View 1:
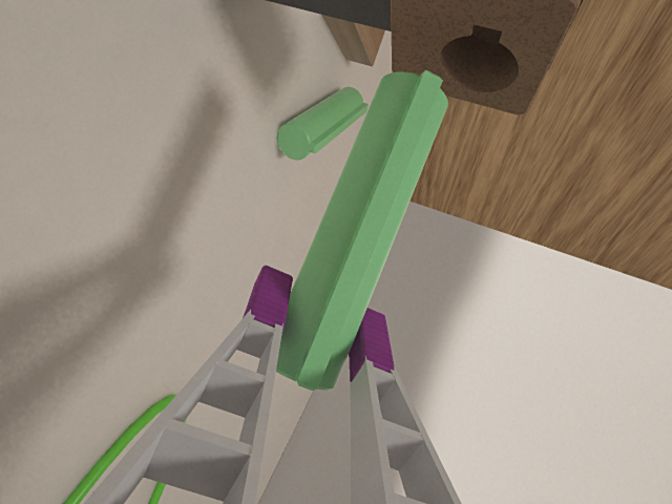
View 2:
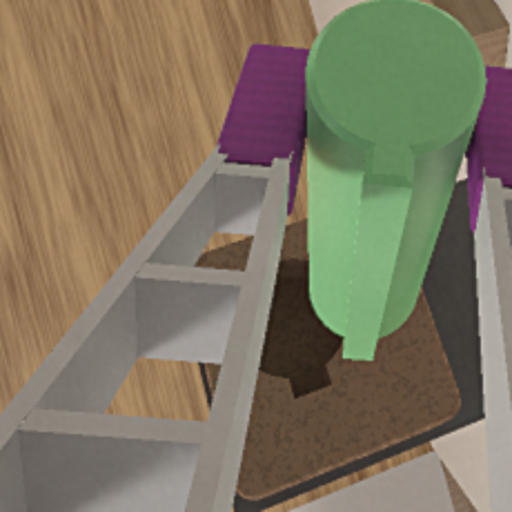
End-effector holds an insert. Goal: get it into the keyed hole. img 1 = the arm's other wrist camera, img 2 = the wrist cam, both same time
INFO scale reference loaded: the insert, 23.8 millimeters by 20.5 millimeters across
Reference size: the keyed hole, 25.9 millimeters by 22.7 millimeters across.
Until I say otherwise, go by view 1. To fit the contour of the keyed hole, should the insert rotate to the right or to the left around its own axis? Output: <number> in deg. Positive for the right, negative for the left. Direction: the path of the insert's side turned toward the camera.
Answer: -24

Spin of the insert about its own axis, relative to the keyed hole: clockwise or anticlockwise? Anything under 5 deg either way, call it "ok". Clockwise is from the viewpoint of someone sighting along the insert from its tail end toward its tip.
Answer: clockwise

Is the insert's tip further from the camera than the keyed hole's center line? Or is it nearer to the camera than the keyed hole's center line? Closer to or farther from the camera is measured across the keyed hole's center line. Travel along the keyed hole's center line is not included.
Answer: further
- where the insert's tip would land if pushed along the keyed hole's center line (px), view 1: [432, 51]
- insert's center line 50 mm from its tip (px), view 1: [347, 253]
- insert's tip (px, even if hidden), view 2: [364, 284]
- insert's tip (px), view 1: [414, 92]
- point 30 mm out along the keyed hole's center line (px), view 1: [441, 155]
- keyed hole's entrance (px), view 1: [477, 66]
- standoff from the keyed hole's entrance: 14.5 mm

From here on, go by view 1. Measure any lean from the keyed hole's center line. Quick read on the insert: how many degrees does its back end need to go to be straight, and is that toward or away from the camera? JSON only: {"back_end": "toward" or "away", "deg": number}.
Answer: {"back_end": "toward", "deg": 5}
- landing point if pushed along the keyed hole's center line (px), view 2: [359, 299]
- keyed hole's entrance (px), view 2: [291, 316]
